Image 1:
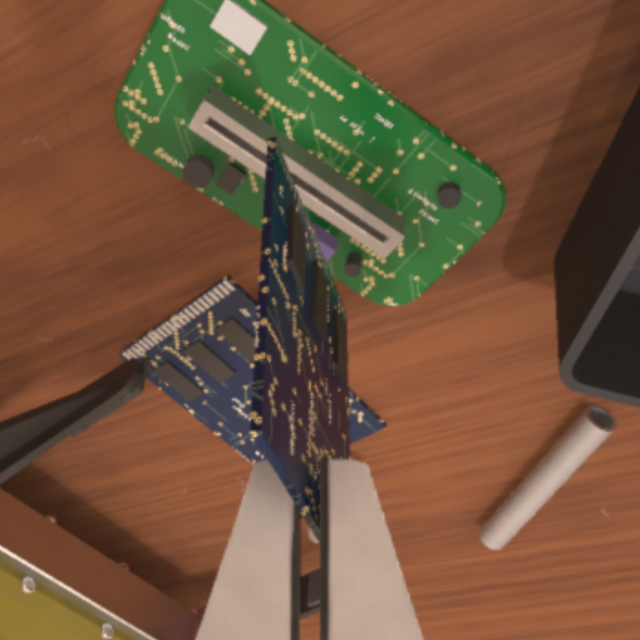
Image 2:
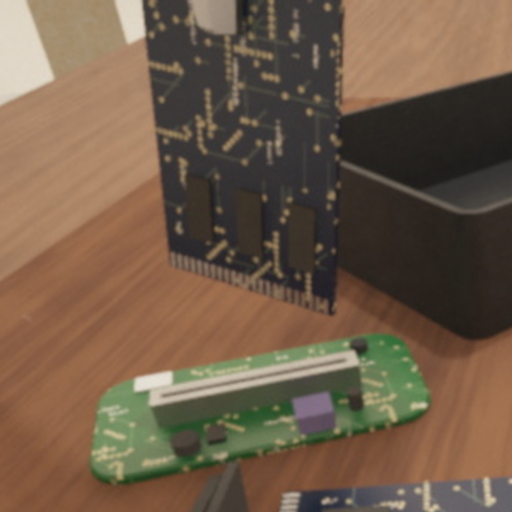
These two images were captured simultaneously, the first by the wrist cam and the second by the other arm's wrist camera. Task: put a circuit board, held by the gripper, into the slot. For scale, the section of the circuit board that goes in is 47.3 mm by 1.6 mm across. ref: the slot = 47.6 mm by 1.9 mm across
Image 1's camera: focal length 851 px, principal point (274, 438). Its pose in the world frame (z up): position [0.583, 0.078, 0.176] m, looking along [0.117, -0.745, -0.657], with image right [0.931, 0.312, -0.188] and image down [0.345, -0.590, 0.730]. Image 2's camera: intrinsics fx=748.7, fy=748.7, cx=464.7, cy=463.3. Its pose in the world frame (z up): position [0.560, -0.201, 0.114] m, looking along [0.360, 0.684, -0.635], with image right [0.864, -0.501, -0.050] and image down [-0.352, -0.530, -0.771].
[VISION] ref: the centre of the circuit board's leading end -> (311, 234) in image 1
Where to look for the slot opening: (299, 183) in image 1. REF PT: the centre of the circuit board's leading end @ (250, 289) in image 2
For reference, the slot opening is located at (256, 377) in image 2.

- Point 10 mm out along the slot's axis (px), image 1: (291, 208)
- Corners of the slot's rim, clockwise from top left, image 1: (210, 118), (387, 238), (381, 243), (206, 125)
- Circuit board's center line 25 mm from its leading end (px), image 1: (310, 323)
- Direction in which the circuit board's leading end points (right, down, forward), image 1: [0.03, -0.80, 0.59]
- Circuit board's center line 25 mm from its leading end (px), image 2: (246, 187)
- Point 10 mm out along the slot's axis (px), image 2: (247, 343)
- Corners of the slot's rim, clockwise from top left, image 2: (162, 393), (344, 357), (346, 361), (162, 397)
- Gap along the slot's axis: 22 mm
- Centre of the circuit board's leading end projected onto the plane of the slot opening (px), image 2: (269, 364)
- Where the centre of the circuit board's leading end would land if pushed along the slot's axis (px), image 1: (326, 177)
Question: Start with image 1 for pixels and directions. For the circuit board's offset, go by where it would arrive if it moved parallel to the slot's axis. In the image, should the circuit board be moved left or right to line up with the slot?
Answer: Left
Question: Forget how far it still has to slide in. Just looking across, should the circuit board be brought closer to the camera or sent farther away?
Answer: farther away
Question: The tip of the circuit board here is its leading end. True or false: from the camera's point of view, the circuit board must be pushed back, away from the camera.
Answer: True
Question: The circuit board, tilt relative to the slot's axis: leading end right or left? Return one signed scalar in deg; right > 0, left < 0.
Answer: -10
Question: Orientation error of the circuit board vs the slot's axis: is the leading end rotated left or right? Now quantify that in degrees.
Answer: 10 deg left
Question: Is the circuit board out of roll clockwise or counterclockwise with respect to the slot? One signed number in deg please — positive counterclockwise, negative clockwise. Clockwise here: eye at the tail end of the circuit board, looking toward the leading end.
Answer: -39
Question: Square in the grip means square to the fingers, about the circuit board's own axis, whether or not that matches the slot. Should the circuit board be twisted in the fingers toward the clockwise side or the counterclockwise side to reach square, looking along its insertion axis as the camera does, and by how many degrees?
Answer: the clockwise side, 18 degrees
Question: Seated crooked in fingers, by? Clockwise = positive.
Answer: -18°
